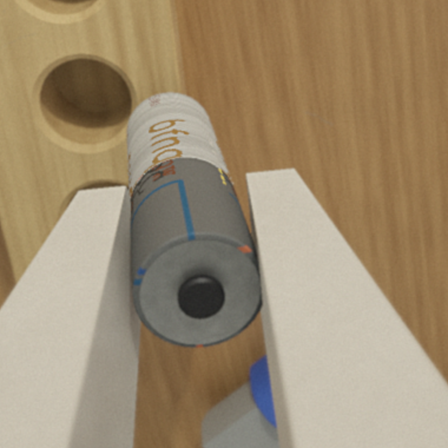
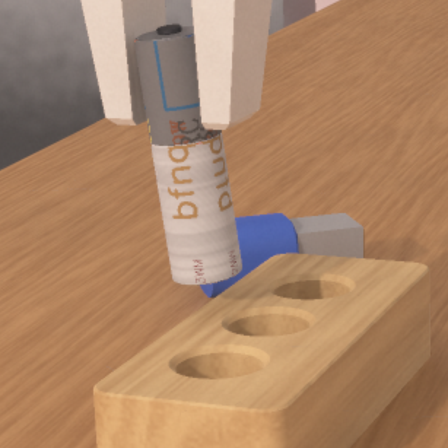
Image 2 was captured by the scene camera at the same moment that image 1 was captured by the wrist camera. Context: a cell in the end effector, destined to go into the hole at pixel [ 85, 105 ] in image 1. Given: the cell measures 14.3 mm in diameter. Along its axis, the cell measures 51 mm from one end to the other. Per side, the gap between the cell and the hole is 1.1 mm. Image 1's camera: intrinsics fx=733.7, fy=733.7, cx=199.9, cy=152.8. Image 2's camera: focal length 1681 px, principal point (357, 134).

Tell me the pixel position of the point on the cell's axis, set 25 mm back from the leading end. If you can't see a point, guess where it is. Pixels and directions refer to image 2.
(189, 155)
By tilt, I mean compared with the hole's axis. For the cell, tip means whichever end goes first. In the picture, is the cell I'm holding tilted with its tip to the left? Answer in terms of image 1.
Yes
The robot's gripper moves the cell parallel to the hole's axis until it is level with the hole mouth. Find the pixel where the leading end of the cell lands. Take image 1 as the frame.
(170, 116)
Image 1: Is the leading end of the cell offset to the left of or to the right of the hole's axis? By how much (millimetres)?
15.0 mm right
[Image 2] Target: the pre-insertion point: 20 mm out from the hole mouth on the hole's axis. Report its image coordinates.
(265, 223)
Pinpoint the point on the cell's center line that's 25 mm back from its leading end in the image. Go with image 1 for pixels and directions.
(181, 194)
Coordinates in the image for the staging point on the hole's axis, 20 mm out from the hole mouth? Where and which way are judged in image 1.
(68, 153)
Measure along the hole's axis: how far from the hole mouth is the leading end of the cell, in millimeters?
7.4 mm
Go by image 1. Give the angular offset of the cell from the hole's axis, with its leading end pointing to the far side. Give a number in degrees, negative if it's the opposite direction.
+4
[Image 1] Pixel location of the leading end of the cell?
(169, 132)
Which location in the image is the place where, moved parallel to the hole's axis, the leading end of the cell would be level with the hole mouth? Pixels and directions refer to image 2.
(209, 309)
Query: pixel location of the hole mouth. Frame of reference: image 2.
(268, 321)
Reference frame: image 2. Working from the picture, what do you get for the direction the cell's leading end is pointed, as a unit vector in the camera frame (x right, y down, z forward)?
[0.13, 0.97, 0.22]
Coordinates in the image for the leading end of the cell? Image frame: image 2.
(207, 274)
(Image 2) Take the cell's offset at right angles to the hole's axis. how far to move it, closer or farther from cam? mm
closer, 9.4 mm
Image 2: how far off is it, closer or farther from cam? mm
farther, 9.4 mm
